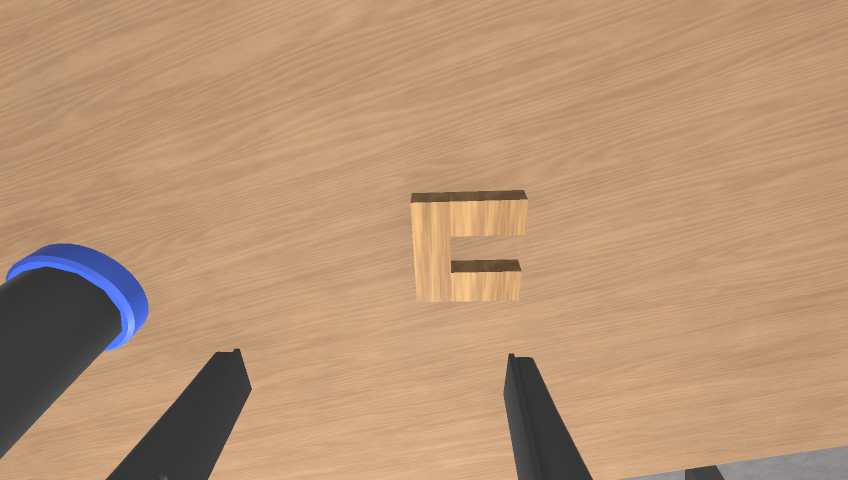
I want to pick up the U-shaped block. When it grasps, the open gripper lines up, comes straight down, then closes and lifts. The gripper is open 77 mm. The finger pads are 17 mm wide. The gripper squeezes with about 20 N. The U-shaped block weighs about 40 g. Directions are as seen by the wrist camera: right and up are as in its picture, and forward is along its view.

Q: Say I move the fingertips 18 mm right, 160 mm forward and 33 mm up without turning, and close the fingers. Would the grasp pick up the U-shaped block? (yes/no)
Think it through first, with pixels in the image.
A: Open fingertips: [373, 247] and [485, 249]
Their height above the table: 7 mm
Way in: clear.
The fingers overlap it by 8 mm from their tips.
Width at the pads: 24 mm
Once gripped, the pads press on it head-on.
Weight: about 40 g
Center of mass: [461, 249], 21 mm horizontally from the middle of where it's gripped
The pads can hold that.
Answer: yes
